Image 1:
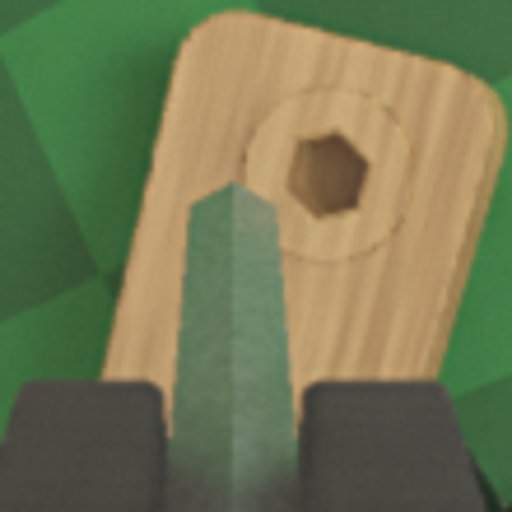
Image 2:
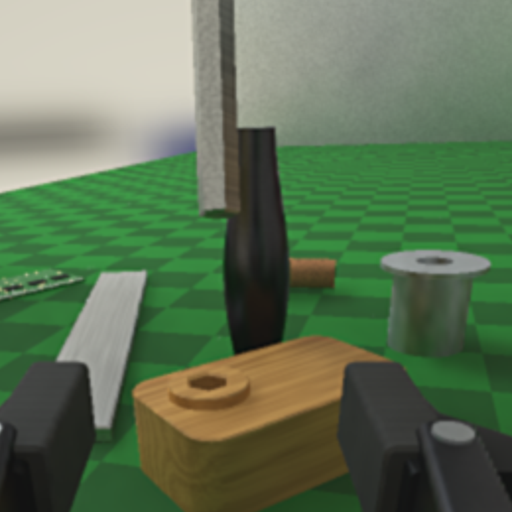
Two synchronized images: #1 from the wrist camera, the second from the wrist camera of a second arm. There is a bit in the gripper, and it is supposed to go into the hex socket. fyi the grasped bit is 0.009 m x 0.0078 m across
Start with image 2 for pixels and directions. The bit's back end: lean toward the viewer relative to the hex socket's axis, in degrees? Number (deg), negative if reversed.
-21
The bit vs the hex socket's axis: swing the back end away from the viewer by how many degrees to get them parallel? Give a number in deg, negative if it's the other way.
-21
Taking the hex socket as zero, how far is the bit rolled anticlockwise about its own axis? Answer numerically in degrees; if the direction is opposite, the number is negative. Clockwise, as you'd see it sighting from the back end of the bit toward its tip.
13
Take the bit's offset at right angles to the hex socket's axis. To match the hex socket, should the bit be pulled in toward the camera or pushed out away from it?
Pulled in
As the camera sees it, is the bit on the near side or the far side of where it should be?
the far side
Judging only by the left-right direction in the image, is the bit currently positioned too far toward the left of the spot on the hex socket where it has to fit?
No
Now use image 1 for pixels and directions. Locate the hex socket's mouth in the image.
[325, 175]
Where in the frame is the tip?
[232, 228]
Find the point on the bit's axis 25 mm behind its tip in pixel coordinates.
[232, 329]
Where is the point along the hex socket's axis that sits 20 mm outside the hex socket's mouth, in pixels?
[287, 177]
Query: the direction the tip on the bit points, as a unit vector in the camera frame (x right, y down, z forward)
[0.00, -0.47, 0.88]
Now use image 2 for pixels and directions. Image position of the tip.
[219, 215]
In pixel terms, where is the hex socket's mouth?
[208, 380]
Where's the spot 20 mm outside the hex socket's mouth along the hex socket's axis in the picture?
[204, 298]
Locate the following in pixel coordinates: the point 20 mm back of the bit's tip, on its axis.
[216, 117]
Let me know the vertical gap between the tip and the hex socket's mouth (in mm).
37
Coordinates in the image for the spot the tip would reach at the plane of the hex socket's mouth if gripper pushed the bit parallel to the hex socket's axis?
[224, 376]
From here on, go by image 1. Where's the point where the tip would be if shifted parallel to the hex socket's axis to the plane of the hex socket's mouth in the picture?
[313, 215]
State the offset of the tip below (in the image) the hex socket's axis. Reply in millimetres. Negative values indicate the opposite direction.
4
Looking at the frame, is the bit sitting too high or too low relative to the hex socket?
Too low
